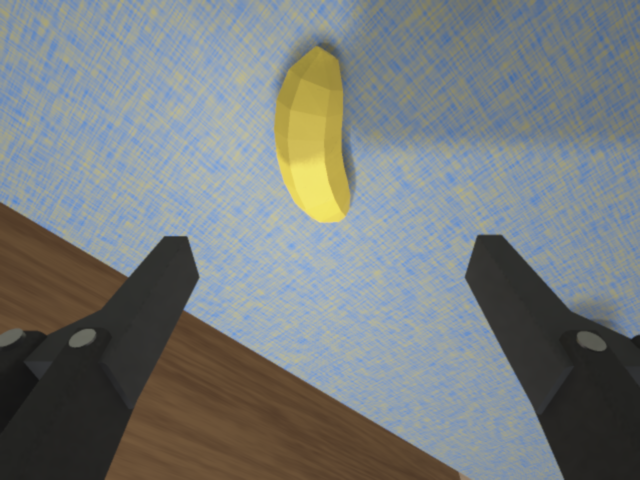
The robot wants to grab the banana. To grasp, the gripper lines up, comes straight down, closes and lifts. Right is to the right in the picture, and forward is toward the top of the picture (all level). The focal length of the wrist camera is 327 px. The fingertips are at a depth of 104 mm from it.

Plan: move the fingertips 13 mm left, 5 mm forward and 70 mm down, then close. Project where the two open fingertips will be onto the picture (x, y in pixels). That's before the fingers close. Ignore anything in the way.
(215, 162) and (395, 160)

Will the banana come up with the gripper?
No.

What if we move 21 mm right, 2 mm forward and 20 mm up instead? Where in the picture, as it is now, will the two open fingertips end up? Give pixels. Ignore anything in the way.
(242, 300) and (580, 301)

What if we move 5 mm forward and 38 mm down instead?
(223, 191) and (439, 189)

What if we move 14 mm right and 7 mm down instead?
(242, 246) and (506, 245)
